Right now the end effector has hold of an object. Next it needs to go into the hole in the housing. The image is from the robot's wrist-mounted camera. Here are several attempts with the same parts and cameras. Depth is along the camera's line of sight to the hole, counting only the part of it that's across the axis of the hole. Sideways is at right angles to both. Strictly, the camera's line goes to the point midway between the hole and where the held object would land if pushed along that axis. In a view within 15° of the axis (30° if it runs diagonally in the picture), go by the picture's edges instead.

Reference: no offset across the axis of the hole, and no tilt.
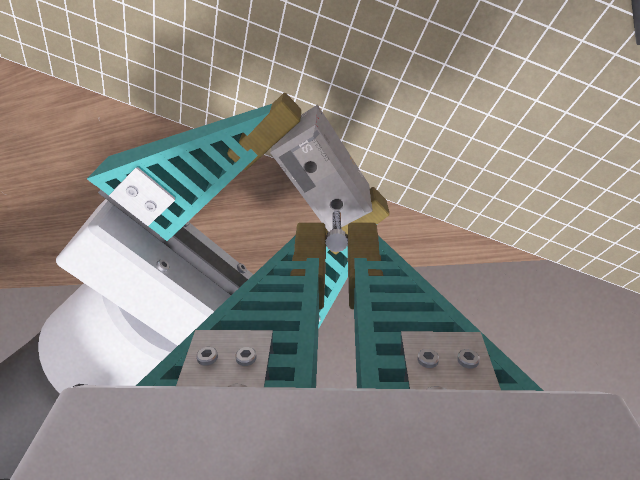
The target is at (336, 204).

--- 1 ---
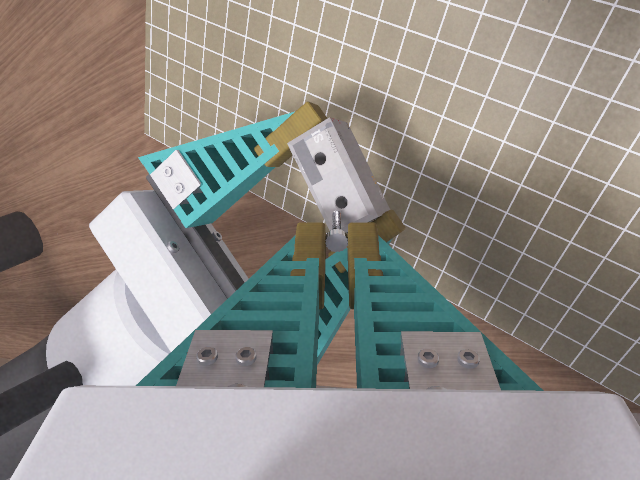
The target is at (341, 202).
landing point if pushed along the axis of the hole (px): (338, 213)

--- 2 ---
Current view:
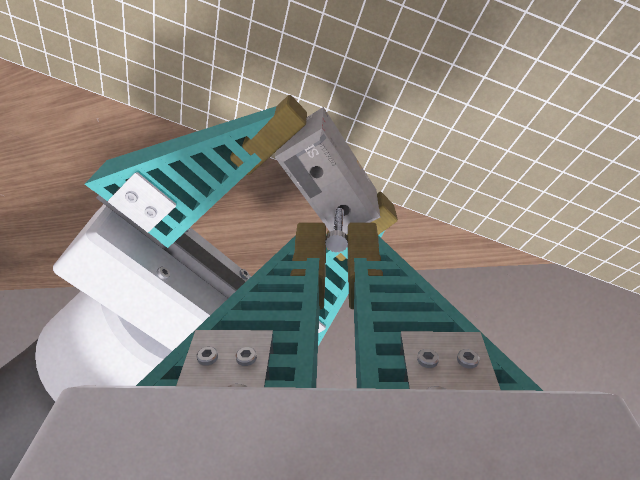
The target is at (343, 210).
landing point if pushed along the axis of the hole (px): (339, 210)

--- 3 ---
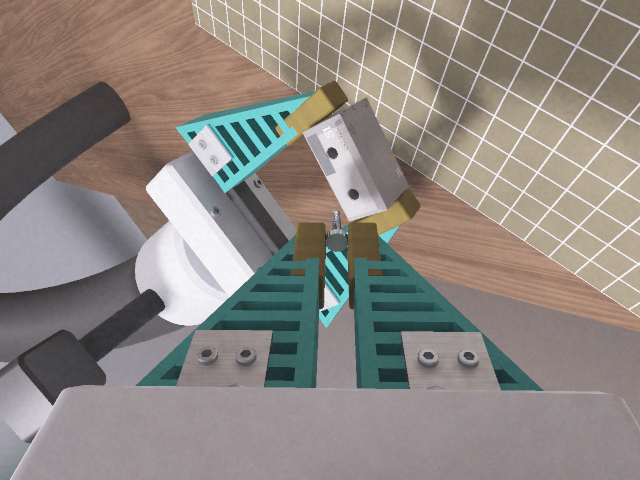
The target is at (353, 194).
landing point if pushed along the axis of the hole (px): (356, 195)

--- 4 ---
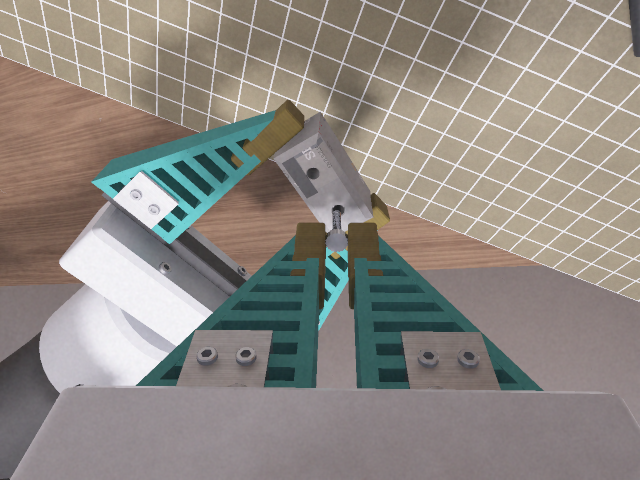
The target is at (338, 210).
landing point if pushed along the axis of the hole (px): (336, 203)

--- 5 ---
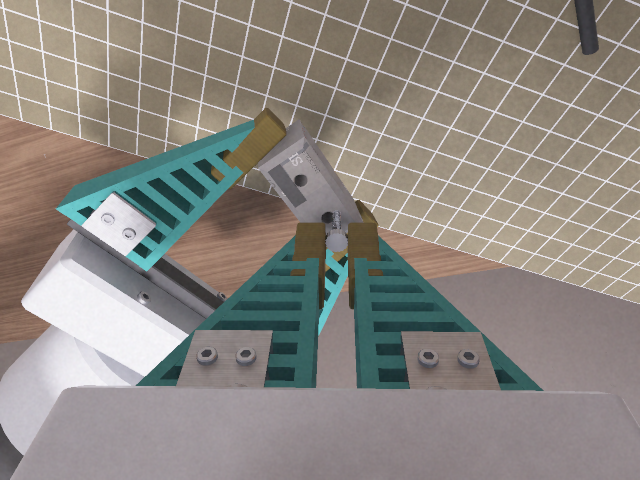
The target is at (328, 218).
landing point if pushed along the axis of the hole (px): (336, 213)

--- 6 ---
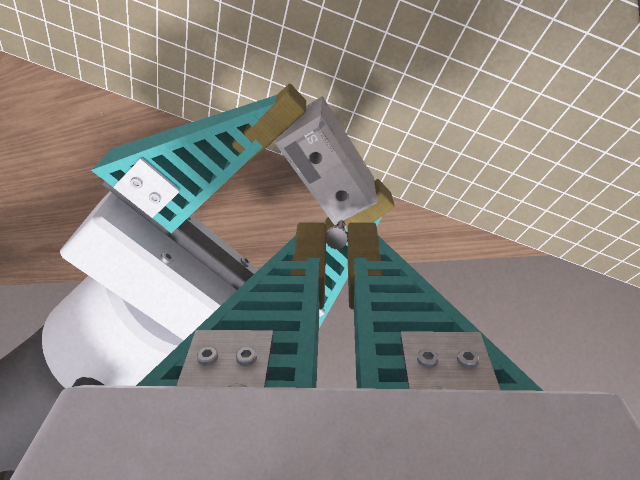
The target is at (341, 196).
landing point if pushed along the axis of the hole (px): (341, 212)

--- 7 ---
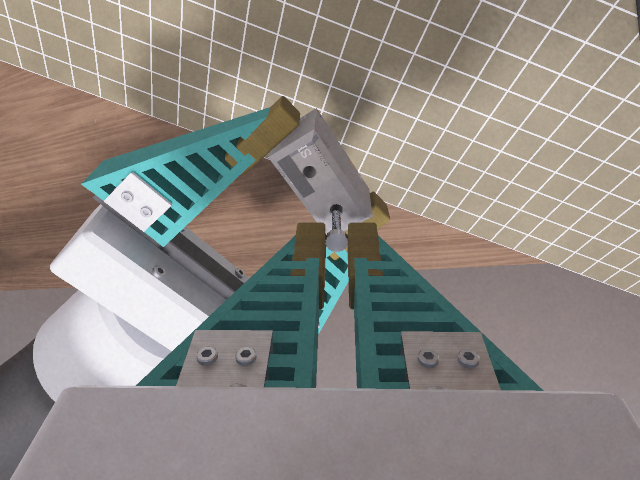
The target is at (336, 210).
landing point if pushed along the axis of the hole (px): (336, 210)
